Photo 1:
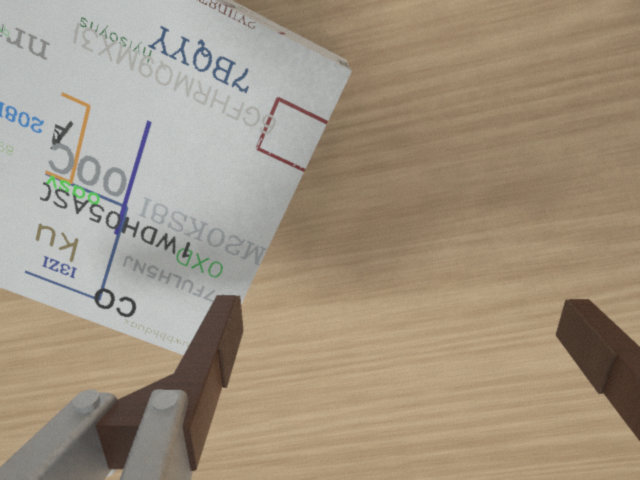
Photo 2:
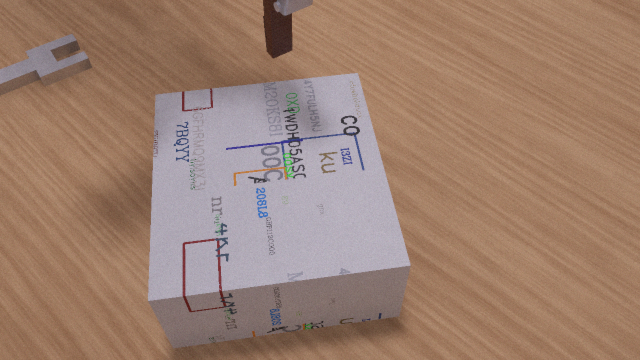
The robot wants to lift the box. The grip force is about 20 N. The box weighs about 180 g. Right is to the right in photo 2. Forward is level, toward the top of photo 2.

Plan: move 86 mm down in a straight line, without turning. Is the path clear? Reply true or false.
false
